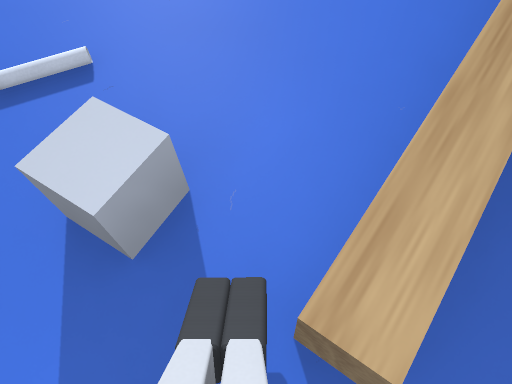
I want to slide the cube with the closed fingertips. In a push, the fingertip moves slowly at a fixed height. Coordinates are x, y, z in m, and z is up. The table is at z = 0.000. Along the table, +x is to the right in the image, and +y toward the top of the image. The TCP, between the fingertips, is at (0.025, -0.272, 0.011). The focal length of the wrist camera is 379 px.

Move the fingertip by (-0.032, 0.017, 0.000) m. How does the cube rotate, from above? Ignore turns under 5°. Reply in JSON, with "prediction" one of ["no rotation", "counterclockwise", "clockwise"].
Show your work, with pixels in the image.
The push goes from (231, 293) to (115, 231).
In the image, it goes mostly left.
The center of mass is at (112, 179). Projected to the push's height, it's at (116, 184).
The push's line passes below the center of mass.
Pushing left, below the center of mass, turns it clockwise.
Answer: {"prediction": "clockwise"}
